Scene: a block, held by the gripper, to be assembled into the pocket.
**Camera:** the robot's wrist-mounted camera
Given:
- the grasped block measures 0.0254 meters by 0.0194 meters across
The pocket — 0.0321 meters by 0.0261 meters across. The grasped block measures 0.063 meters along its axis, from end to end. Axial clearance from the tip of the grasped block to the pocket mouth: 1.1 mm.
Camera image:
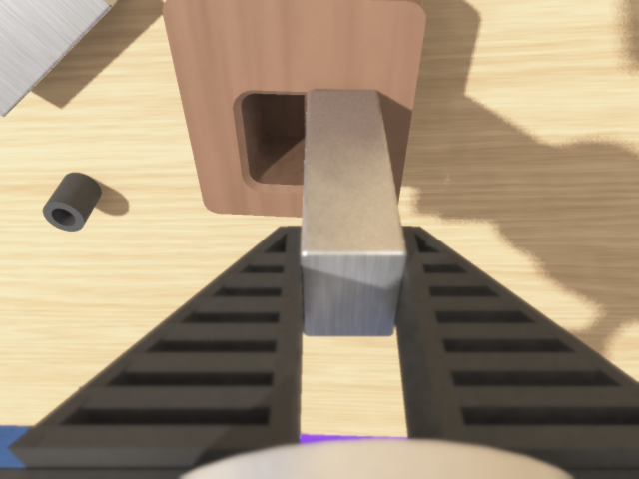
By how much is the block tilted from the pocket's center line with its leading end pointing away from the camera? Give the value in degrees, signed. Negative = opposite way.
2
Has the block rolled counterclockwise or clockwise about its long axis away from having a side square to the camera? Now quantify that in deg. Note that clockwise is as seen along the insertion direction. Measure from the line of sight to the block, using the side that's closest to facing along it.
5 deg clockwise
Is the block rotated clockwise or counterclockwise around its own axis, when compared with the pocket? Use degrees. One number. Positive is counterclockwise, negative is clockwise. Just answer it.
0
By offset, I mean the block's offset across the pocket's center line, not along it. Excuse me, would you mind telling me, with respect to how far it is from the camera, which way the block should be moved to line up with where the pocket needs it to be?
Farther from the camera
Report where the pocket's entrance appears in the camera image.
(287, 146)
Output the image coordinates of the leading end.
(341, 130)
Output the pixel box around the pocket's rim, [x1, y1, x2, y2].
[238, 96, 331, 190]
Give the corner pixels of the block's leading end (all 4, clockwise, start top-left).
(306, 89), (378, 89), (371, 167), (308, 167)
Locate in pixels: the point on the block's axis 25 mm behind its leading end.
(344, 183)
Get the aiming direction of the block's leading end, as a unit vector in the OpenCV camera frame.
[0.00, -0.69, 0.72]
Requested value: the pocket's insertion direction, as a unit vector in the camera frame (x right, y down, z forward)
[0.06, -0.71, 0.70]
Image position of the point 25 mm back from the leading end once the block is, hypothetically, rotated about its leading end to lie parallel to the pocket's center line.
(337, 185)
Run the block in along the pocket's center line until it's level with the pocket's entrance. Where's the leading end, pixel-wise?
(341, 128)
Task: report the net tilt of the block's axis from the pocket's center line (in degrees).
4
